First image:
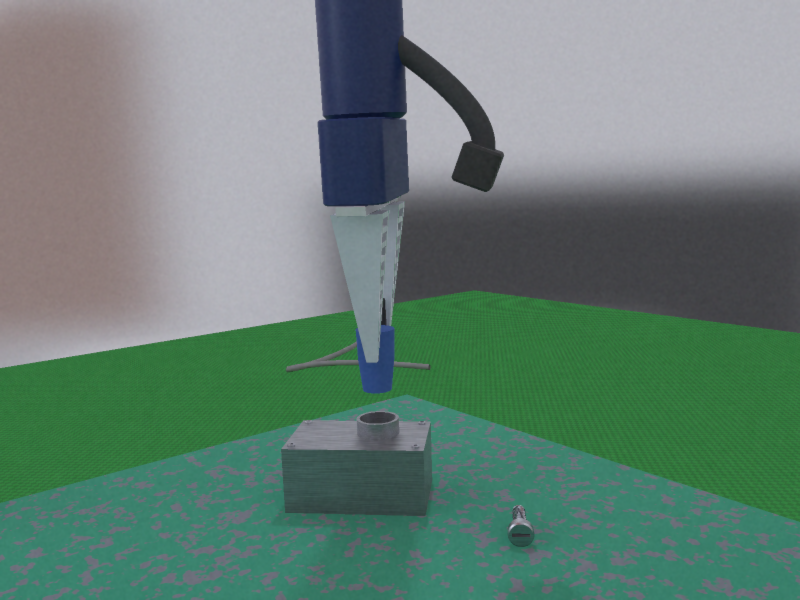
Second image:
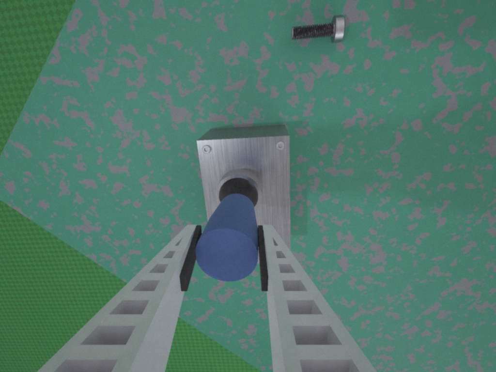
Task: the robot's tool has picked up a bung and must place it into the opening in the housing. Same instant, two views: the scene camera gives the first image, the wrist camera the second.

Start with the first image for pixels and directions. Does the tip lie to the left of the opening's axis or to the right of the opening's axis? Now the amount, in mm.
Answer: 0.6 mm right

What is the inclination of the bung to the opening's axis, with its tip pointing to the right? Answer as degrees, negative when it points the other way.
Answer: 0

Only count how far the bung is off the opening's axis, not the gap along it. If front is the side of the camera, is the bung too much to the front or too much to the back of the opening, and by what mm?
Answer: Too much to the front, 1.2 mm.

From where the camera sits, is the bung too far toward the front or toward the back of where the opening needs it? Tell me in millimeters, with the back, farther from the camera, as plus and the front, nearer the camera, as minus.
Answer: -1.2 mm
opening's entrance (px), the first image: (377, 417)
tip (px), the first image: (377, 389)
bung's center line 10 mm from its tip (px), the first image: (376, 374)
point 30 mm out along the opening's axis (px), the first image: (375, 374)
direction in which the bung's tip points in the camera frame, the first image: [0.03, 0.99, 0.16]
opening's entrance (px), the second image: (238, 196)
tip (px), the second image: (236, 209)
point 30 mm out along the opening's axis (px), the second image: (232, 220)
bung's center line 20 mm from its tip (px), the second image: (232, 228)
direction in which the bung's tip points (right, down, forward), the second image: [0.07, -0.36, 0.93]
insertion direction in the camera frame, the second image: [0.07, -0.36, 0.93]
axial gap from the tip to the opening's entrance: 20.1 mm
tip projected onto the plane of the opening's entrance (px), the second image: (240, 195)
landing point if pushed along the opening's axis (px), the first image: (378, 418)
